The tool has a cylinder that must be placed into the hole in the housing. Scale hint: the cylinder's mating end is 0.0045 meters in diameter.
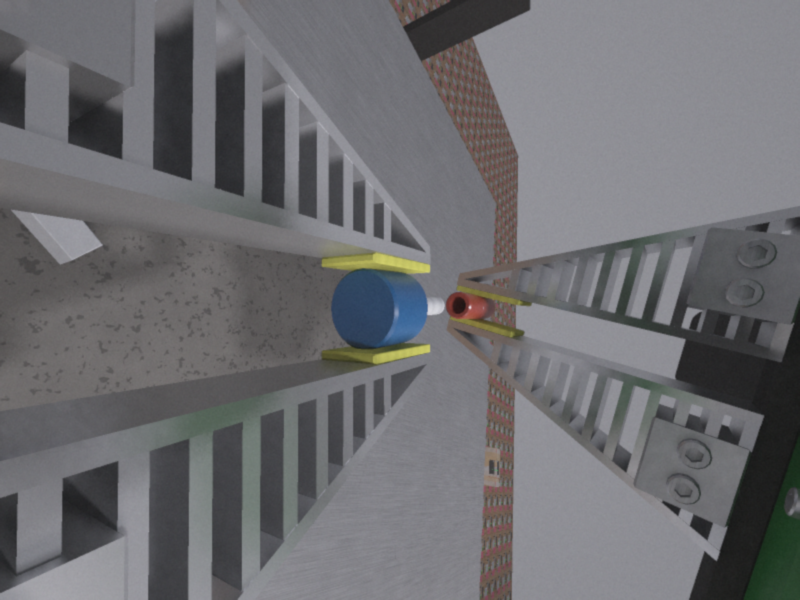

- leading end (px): (436,305)
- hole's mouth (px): (457,305)
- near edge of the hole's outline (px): (466,305)
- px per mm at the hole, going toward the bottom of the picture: 3.6
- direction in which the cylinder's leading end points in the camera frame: [0.50, -0.01, 0.87]
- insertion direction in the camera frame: [0.50, 0.04, 0.86]
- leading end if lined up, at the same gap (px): (440,303)
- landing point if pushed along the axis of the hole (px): (453,306)
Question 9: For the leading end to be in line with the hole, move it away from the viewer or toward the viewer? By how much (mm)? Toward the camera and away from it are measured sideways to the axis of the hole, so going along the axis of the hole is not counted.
toward, 1.1 mm
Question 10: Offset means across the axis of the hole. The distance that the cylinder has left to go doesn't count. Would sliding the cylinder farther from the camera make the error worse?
Yes
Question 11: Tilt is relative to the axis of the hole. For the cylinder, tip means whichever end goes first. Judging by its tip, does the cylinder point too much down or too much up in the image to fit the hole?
up
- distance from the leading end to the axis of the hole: 1.2 mm
